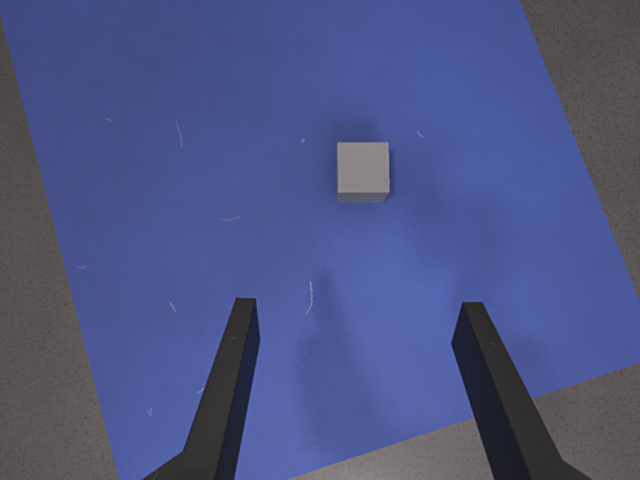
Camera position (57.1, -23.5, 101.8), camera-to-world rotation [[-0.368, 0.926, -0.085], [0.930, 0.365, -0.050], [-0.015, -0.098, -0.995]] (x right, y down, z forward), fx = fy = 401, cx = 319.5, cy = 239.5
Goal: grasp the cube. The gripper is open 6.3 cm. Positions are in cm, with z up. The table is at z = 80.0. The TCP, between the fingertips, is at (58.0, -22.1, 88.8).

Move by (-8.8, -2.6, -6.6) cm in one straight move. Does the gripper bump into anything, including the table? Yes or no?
No
